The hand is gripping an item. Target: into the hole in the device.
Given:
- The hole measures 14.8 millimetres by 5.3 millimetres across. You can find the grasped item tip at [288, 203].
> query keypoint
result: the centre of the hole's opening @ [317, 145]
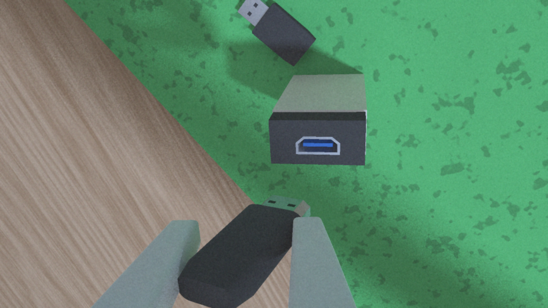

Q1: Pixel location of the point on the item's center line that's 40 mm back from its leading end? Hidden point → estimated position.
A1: [210, 287]

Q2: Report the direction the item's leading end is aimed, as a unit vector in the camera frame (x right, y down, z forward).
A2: [0.45, -0.36, 0.82]

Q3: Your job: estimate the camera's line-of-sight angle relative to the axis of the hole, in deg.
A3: 22°

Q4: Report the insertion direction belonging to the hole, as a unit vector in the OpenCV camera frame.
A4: [0.17, -0.38, 0.91]

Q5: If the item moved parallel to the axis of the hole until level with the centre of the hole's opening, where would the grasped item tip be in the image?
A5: [304, 149]

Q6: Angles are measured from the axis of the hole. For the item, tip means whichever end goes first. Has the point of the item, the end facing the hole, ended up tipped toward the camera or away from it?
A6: Toward the camera

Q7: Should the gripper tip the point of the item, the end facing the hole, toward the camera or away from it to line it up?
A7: Away from it

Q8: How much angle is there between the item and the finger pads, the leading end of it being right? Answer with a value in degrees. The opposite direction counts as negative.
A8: 23

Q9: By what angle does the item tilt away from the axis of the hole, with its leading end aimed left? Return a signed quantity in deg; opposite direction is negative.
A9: -16

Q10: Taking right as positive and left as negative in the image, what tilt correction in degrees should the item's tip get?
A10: -16°

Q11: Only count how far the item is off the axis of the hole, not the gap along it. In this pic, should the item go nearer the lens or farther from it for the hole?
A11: Nearer

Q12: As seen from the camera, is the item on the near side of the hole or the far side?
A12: far

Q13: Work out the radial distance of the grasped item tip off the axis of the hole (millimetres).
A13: 5.5 mm

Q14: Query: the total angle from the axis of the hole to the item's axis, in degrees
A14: 17°
